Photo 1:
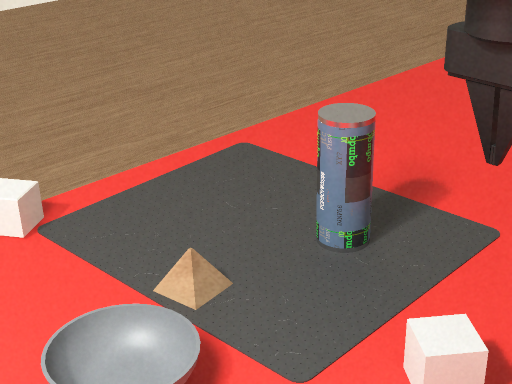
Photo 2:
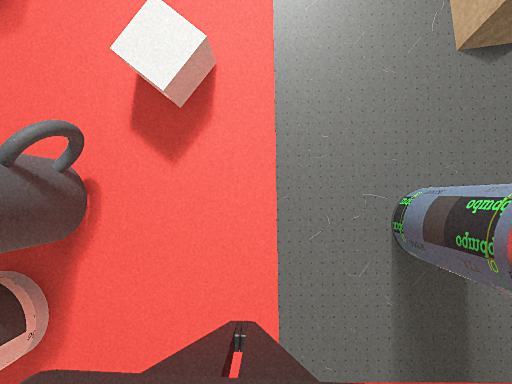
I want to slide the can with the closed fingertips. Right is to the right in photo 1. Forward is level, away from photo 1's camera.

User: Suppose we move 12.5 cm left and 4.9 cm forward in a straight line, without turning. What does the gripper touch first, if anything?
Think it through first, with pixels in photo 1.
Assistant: Path of the gripper's tip: [493, 163] to [343, 144]
Height above the table: 10.8 cm to 10.8 cm
After 9.8 cm, a finger hits the can at [368, 119].
Answer: The can
